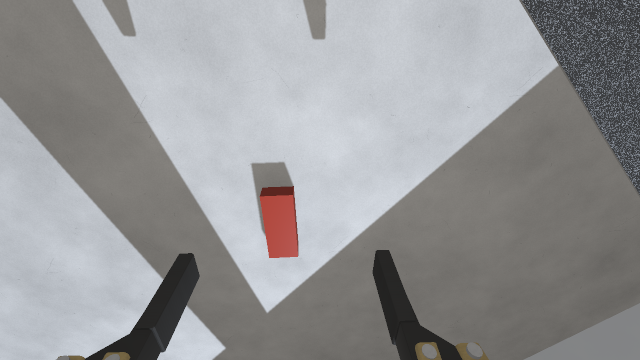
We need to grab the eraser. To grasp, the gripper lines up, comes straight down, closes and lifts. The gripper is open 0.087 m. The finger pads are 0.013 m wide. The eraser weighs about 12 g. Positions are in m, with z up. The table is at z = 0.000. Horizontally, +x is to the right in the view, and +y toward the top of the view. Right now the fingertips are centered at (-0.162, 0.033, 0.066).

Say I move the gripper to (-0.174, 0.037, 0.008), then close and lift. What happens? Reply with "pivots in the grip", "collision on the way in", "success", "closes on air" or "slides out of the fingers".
success
